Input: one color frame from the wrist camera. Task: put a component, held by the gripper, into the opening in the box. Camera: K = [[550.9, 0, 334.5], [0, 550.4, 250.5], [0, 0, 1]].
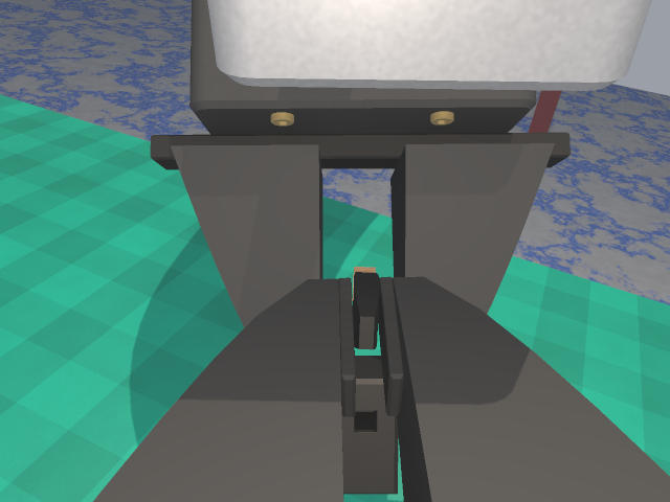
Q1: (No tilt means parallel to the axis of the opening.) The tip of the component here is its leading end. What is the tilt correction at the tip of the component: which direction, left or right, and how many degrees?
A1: Left, 2°
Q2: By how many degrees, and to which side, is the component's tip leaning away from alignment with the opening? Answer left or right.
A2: 2 degrees, right
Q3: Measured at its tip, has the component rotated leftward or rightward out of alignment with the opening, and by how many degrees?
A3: Rightward, 2°
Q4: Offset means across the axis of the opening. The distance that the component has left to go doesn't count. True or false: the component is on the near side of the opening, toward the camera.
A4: True
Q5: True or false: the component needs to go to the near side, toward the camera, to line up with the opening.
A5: False
